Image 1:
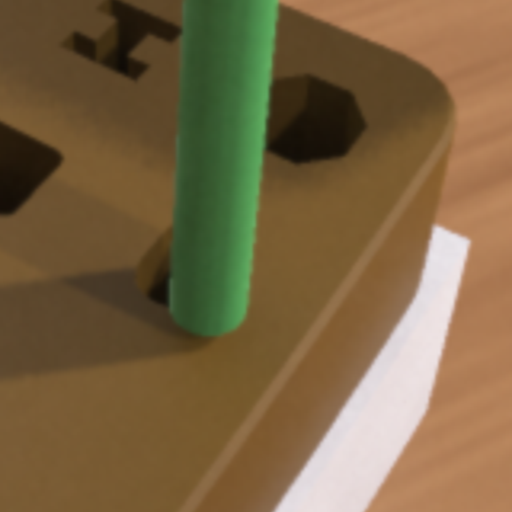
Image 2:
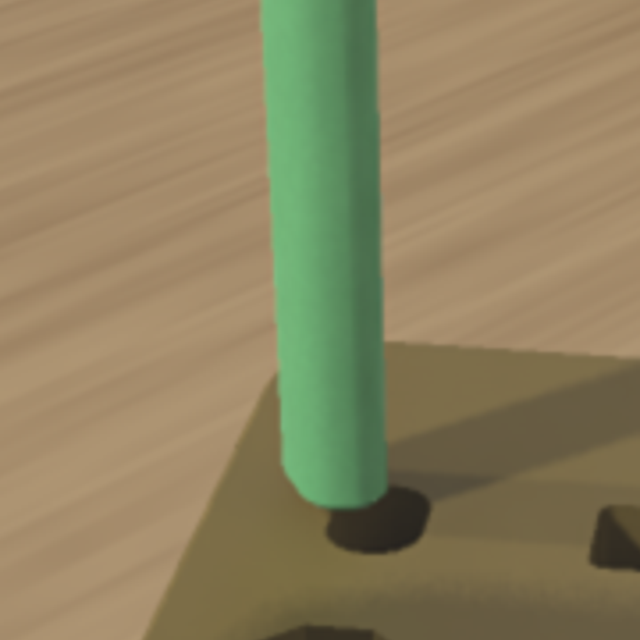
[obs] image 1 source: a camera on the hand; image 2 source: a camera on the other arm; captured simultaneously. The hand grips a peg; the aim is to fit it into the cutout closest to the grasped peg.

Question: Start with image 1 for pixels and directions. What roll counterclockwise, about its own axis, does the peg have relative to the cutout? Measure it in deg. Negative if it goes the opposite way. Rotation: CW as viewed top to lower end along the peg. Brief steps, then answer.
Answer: Across its lower end, its midline runs from (177, 292) to (238, 295)
Matched to the cutout, that would run from (182, 281) to (234, 306)
So it's rolled about 30° counterclockwise
So: 30
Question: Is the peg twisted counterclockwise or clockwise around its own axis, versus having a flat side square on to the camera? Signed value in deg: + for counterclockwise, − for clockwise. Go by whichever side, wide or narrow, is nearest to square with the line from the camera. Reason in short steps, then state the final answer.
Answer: Across its lower end, its midline runs from (177, 292) to (238, 295)
Square to the camera, that would run from (177, 291) to (238, 296)
So it's rolled about 2° counterclockwise
So: 2
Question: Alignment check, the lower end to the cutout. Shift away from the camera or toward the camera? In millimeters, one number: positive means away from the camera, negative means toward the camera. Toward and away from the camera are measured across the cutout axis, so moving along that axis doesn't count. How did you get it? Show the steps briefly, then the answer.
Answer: Image 1: lower end at (208, 294), cutout at (187, 262)
Image 2: lower end at (335, 483), cutout at (378, 518)
Let g be the gap along the axis, d the offset away from image 1's camera, and s the offset to the right in image 1
s ≈ 1.9 mm
In image 1 it looks -2.6 mm out along the axis: 0.63 g + 0.77 d - 0.01 s = -2.6
In image 2 it looks 2.6 mm out along the axis: 0.88 g - 0.45 d - 0.14 s = 2.6
Solving: g = 1.1 mm, d = -4.2 mm
So: 4.2
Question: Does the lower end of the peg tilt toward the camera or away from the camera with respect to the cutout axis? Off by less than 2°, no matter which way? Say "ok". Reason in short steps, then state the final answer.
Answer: If it were straight, the peg would be seen about 38° from end-on
It's seen about 38° from end-on
Its top leans 38 - 38 = 0°
So: ok
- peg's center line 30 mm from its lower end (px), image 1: (227, 27)
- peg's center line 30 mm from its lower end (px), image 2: (320, 69)
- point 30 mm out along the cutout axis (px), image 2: (368, 103)
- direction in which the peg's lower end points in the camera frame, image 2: [-0.01, 0.80, 0.60]
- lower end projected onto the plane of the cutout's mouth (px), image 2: (335, 497)
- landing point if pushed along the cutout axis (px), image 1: (207, 301)
